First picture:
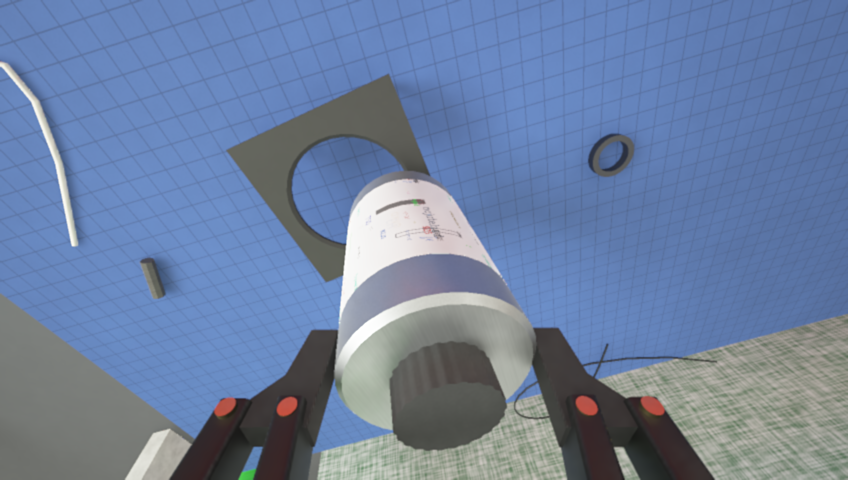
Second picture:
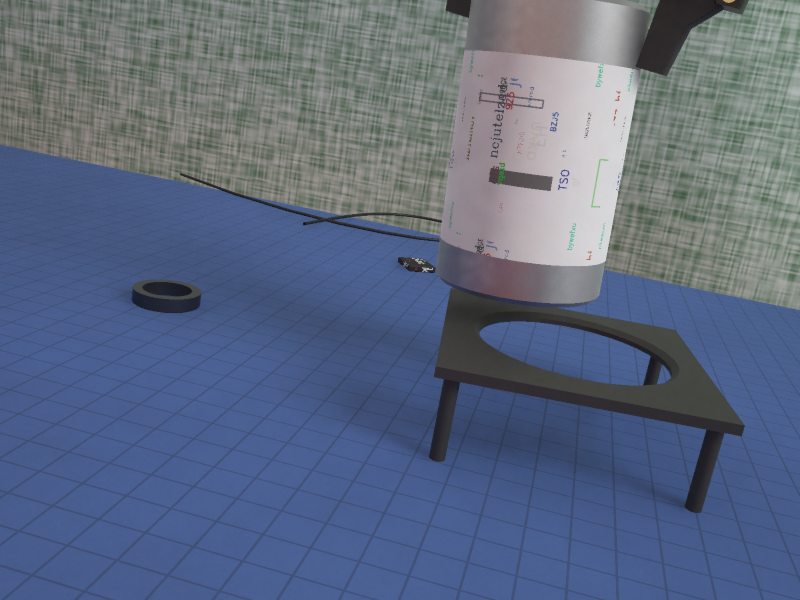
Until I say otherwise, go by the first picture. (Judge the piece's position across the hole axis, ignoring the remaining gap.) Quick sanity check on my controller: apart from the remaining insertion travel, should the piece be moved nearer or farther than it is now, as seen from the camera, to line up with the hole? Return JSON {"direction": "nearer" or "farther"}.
{"direction": "nearer"}

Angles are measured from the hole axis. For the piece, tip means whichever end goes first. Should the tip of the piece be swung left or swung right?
It should be swung right.

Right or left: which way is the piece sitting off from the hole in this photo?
right

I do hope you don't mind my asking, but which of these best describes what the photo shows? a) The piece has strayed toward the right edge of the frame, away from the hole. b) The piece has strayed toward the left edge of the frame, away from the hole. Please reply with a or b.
a

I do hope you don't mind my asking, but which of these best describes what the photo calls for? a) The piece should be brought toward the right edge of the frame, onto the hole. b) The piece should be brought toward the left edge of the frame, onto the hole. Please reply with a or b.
b
